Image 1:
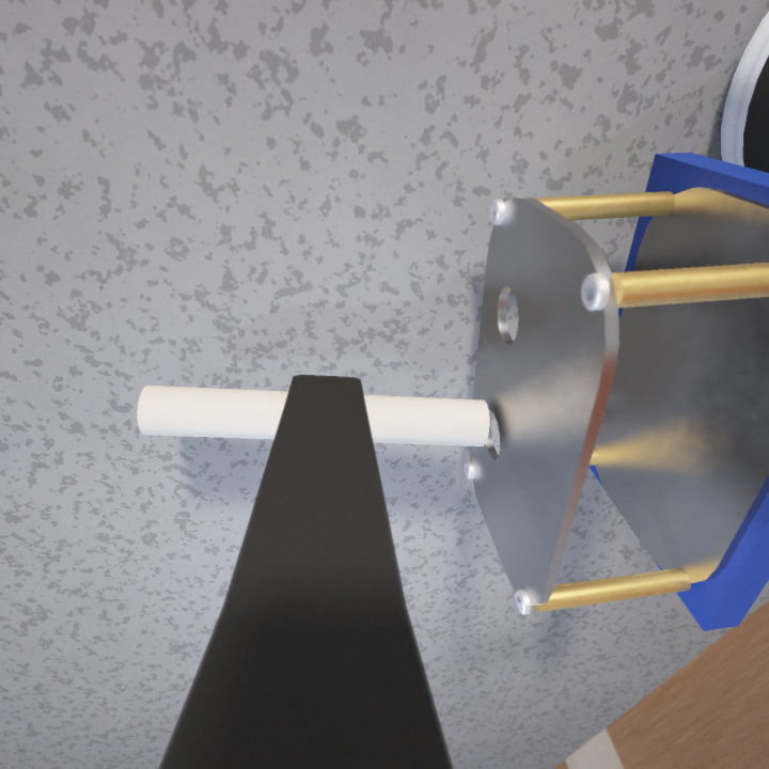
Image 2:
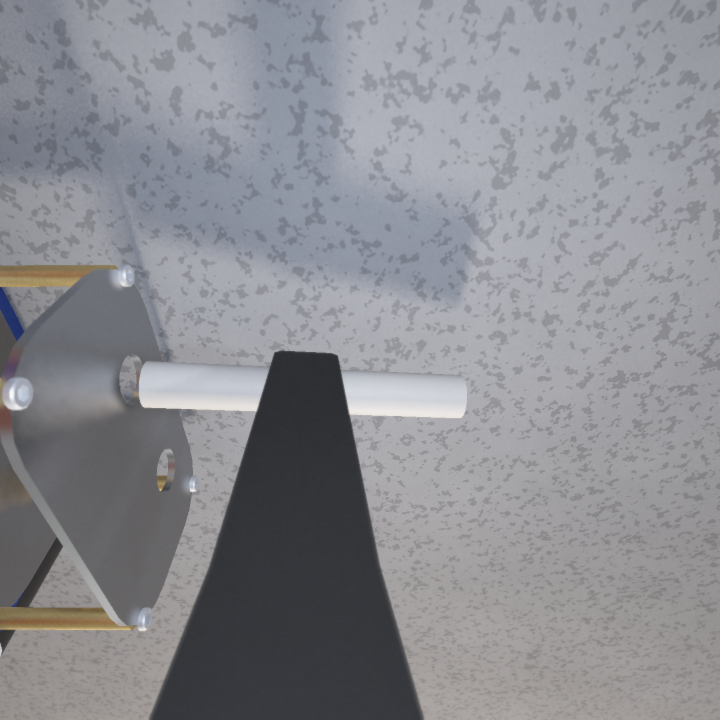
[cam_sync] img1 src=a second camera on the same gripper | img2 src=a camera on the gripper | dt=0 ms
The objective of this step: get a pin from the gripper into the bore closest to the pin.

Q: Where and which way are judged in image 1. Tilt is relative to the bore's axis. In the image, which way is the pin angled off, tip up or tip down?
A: Tip down
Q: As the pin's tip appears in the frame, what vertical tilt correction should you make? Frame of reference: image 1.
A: Tip tilted up
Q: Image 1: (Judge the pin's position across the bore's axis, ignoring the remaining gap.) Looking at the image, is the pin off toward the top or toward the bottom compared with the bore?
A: It's off toward the top of the image.
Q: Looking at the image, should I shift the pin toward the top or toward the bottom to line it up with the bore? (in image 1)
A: Shift it toward the bottom of the image.
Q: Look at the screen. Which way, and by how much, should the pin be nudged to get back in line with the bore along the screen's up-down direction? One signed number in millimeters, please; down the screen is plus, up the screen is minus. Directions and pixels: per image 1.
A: +3.0 mm
